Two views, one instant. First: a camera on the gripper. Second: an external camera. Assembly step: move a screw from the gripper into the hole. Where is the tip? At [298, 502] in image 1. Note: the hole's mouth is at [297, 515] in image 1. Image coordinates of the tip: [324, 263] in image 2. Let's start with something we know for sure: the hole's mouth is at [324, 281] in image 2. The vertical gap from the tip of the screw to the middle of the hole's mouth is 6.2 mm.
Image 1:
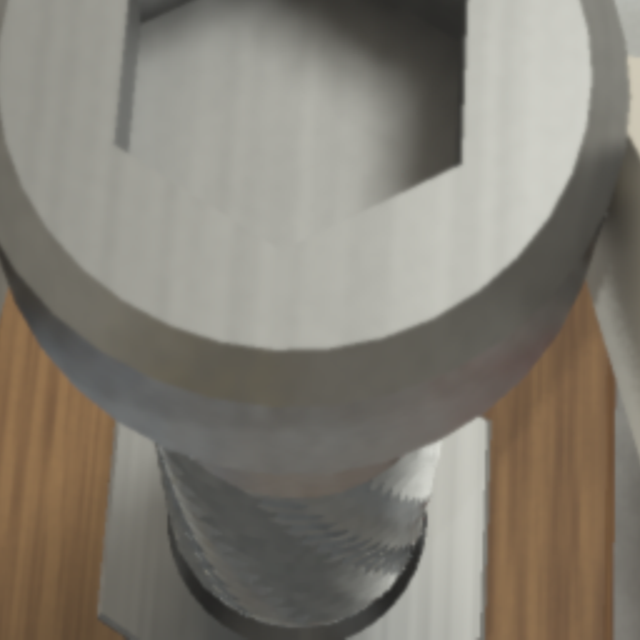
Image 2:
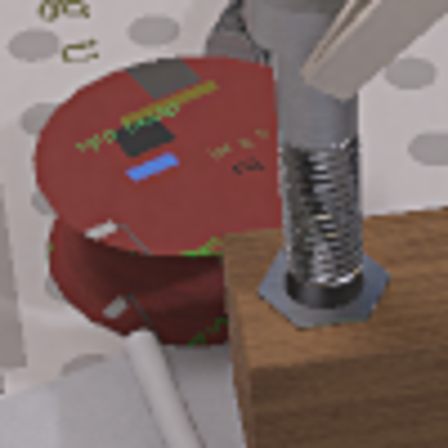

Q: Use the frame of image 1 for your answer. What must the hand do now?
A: It's lined up and straight, so slide it straight in.
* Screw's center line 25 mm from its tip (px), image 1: [297, 420]
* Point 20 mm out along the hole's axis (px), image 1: [295, 455]
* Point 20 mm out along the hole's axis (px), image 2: [321, 222]
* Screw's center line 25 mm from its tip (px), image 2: [320, 186]
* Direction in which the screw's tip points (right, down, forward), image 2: [-0.02, 0.66, 0.75]
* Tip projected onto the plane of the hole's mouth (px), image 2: [325, 281]
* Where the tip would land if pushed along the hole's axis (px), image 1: [298, 520]

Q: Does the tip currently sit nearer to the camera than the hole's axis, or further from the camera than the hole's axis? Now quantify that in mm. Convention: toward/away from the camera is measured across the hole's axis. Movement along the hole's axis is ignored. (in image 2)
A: 0.2 mm further
